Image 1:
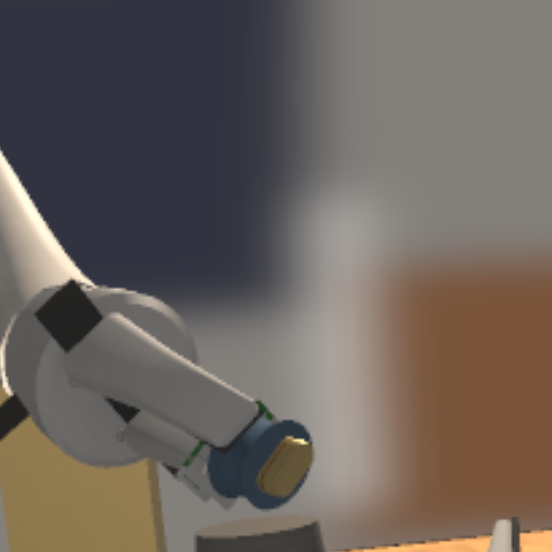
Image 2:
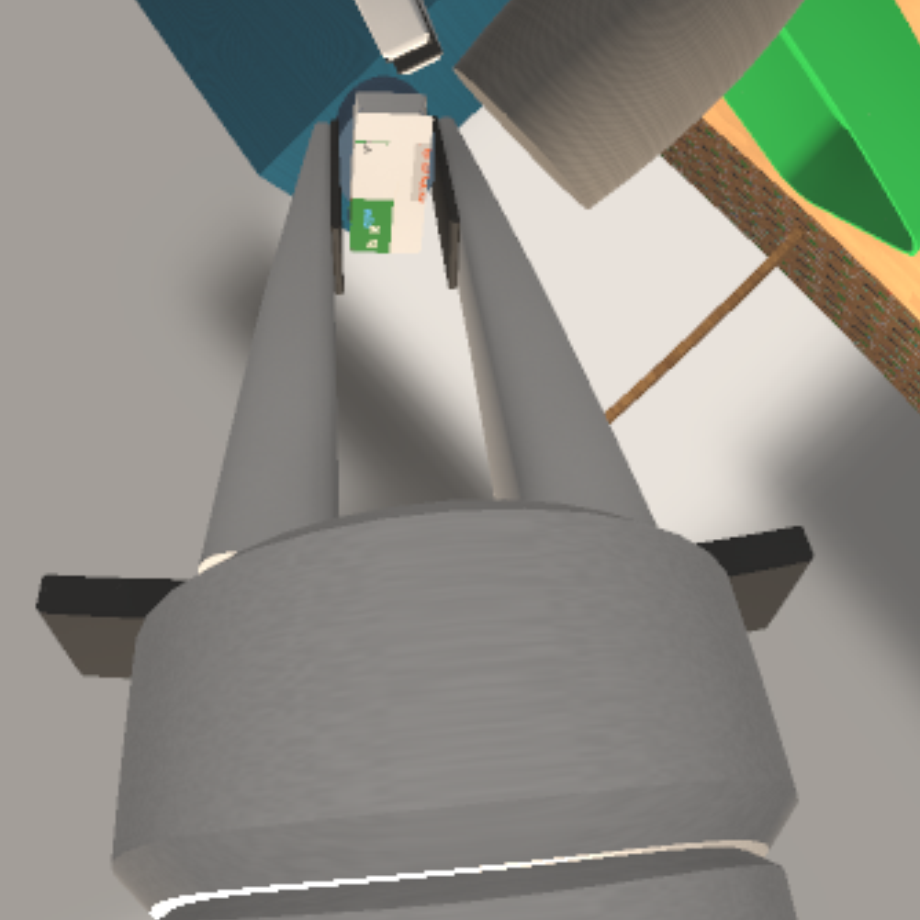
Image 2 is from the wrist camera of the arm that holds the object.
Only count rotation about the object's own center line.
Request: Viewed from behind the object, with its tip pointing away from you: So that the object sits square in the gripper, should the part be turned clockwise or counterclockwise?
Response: counterclockwise
